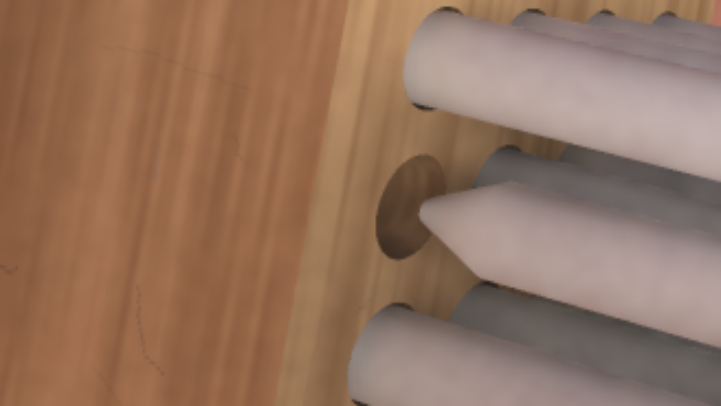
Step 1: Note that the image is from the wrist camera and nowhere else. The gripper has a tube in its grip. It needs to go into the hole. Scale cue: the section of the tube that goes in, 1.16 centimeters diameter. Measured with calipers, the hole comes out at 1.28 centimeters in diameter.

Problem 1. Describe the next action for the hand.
It's lined up and straight, so push it straight in.
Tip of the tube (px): [427, 210]
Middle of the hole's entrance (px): [411, 206]
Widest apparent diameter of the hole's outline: 110 px
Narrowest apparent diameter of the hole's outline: 62 px
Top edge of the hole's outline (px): [429, 155]
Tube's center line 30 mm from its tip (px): [643, 269]
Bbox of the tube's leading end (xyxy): [419, 198, 434, 222]
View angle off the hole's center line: 55°
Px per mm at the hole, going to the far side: 4.9
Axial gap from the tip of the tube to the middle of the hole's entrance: 2 mm
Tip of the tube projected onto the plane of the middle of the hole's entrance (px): [412, 206]
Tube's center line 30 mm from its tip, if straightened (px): [642, 271]
